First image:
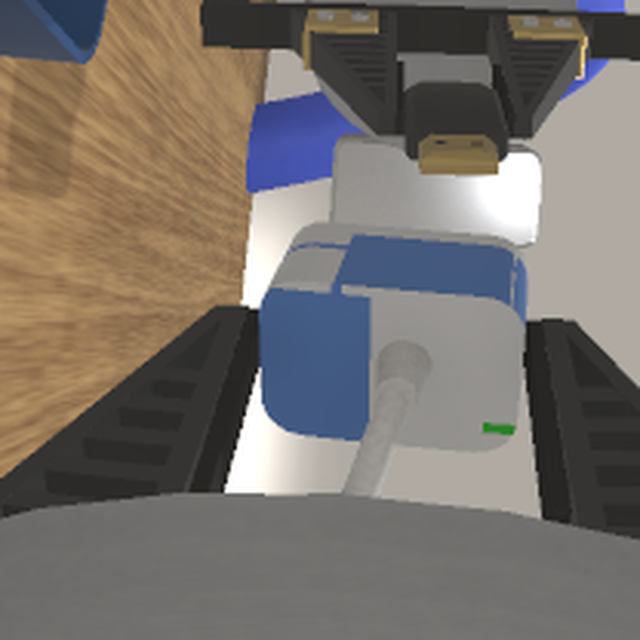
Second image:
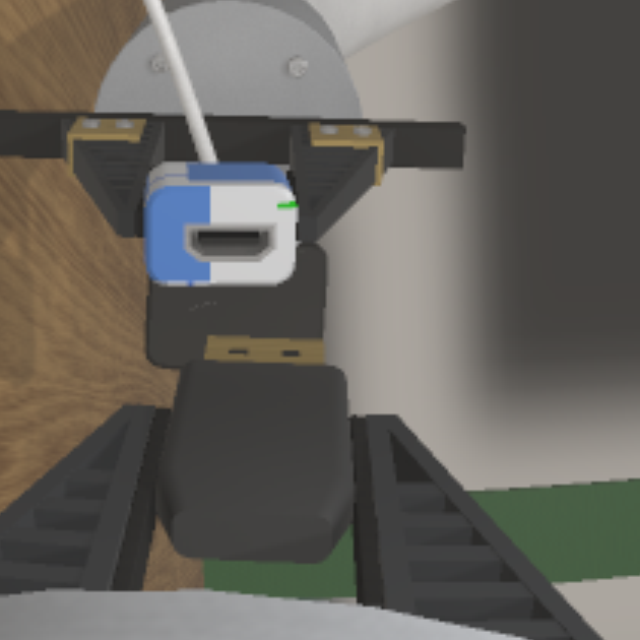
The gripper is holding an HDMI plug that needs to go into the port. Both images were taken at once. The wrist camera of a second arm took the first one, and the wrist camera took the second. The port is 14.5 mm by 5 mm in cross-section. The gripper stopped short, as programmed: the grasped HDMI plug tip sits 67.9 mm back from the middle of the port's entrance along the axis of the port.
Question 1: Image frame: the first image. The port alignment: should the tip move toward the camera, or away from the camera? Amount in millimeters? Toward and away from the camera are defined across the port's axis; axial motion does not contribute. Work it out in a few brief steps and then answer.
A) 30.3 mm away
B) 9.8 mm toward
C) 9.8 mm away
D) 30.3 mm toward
Tip at (459, 164), port at (421, 293)
Gap along the axis ≈ 67.9 mm
Pushed straight in, it lands at (414, 364)
Its miss has a component of 70.7 px away from the camera
Scale that way ≈ 7.25 px/mm
Offset = 70.7 / 7.25 = 9.8 mm
Answer: B
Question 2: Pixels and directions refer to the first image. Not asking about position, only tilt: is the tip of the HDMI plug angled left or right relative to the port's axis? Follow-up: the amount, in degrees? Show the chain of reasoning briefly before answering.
Tip at (459, 164)
30 mm back along its center line: (452, 107)
If it were straight, that would be at (471, 110)
The difference has a component of 19.8 px left
At about 5.0 px/mm, that's 19.8 / 5.0 = 4.0 mm
Its tail end leans asin(4.0 / 30) = 8° that way, so its tip points right
Answer: right, 8 degrees
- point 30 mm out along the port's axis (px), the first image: (445, 195)
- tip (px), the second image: (265, 353)
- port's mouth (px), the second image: (230, 243)
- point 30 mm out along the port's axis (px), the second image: (243, 307)
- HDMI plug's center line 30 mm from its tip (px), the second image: (255, 486)
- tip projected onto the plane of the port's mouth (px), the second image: (228, 191)
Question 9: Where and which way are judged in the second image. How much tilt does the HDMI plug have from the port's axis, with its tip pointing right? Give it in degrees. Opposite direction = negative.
8
